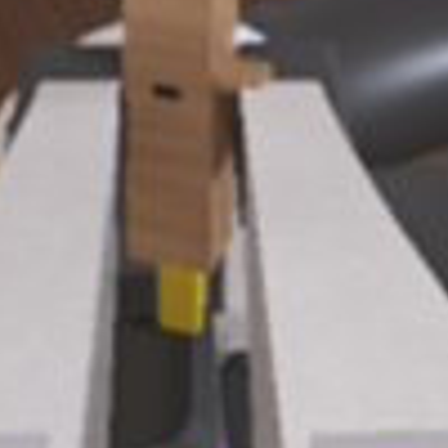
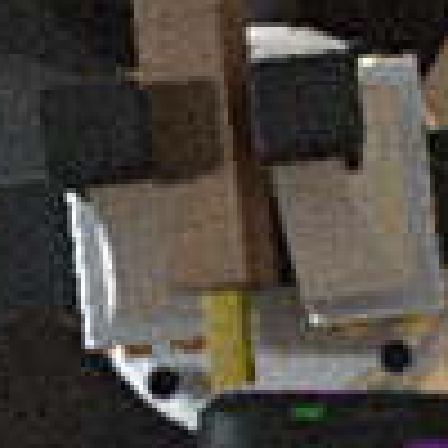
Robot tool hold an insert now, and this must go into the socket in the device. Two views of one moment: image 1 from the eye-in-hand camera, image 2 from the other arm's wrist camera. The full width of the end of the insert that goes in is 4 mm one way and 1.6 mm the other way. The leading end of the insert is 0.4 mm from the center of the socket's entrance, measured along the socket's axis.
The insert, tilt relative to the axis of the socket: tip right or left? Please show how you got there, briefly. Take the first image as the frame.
Tip at (181, 324)
30 mm back along its center line: (180, 46)
If it were straight, that would be at (140, 48)
The difference has a component of 39.8 px right
At about 11.58 px/mm, that's 39.8 / 11.58 = 3.4 mm
Its tail end leans asin(3.4 / 30) = 7° that way, so its tip points left
So: Left

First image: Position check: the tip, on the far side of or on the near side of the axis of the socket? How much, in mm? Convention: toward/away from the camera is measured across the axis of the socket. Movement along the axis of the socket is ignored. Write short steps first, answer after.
The first image: tip at (181, 324), socket at (151, 317)
The second image: tip at (234, 387), socket at (265, 391)
Let g be the gap along the axis, d the offset away from the first image's camera, and s the offset to the right in the first image
s ≈ 2.7 mm
In the first image it looks -1.2 mm out along the axis: 0.79 g + 0.61 d - 0.01 s = -1.2
In the second image it looks 0.4 mm out along the axis: 1.0 g = 0.4
Solving: g = 0.4 mm, d = -2.4 mm
So: Near side, 2.4 mm

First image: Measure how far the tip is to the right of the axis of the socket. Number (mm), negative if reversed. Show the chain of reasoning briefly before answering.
Tip at (181, 324), socket at (151, 317)
Gap along the axis ≈ 0.4 mm
Pushed straight in, it lands at (181, 327)
Its miss has a component of 28.5 px right
Scale that way ≈ 10.41 px/mm
Offset = 28.5 / 10.41 = 2.7 mm
So: 2.7

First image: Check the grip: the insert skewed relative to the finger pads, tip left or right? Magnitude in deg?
0°

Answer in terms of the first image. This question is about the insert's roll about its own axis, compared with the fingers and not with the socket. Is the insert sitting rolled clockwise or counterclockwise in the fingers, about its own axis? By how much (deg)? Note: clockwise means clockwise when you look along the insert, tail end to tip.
Unclear from this view: probably between 34° clockwise and 8° counterclockwise. I'd look again from closer, or from another side.
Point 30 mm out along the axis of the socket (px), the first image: (108, 44)
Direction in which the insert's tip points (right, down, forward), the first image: [0.00, 0.90, 0.45]
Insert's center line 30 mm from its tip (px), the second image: (195, 53)
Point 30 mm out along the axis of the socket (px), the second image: (265, 50)
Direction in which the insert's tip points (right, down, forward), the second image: [0.11, 0.99, 0.05]
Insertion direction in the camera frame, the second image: [0.00, 1.00, 0.05]
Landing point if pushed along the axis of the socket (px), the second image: (234, 391)
